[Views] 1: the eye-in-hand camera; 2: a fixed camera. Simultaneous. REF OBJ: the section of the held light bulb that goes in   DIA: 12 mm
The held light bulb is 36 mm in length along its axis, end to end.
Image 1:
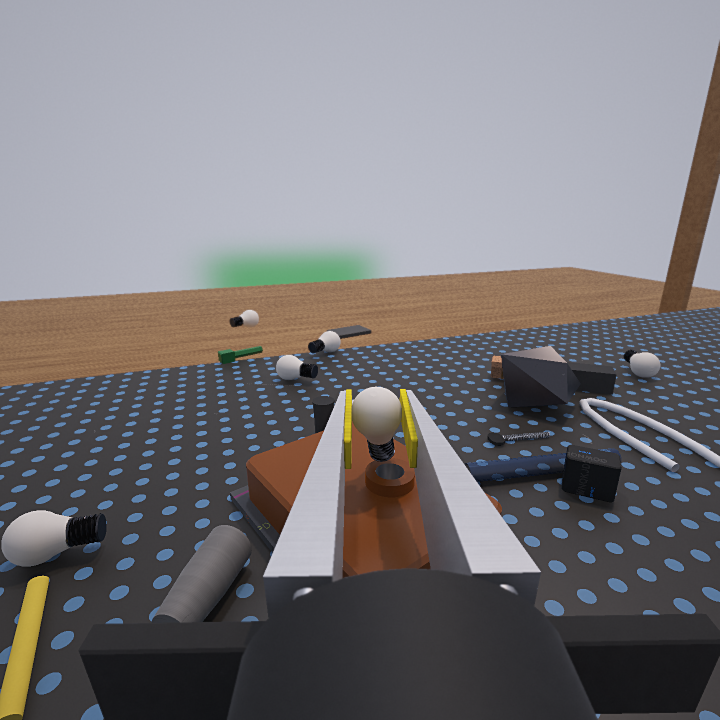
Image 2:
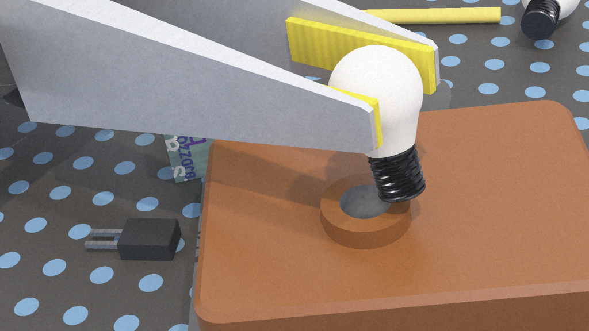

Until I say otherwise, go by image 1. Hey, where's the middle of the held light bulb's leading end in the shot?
[382, 452]
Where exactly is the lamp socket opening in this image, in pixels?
[390, 471]
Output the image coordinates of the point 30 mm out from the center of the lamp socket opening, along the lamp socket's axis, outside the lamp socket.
[391, 409]
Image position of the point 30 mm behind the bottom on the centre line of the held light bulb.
[375, 404]
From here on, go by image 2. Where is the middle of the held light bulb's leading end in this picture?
[402, 192]
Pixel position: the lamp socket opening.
[365, 201]
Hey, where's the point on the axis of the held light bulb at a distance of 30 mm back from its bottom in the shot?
[370, 74]
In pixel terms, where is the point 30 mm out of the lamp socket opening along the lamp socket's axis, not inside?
[356, 99]
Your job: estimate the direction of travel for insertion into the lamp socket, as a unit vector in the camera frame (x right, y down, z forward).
[0.11, 0.78, 0.62]
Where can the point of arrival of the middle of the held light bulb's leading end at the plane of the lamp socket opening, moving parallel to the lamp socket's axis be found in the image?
[403, 205]
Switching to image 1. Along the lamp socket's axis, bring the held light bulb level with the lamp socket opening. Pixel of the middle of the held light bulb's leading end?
[382, 460]
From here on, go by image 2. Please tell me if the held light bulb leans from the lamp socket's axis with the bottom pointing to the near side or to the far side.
Near side
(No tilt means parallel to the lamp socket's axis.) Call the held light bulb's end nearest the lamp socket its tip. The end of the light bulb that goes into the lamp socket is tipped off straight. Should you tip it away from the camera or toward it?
away
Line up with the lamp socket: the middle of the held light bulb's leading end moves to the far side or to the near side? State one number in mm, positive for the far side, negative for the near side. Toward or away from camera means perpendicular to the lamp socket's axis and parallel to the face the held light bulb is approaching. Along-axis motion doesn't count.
+2.5
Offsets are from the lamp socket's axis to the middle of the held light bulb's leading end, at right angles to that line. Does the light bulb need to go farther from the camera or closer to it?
Farther from the camera, by 2.5 mm.
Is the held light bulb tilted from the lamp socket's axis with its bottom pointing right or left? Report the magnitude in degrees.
Right, 11°
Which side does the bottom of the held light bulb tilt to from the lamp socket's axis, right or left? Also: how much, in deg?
Right, 11°
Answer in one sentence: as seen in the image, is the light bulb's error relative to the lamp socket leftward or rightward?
Its error is rightward.
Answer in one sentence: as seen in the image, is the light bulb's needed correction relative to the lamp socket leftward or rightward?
Its needed correction is leftward.
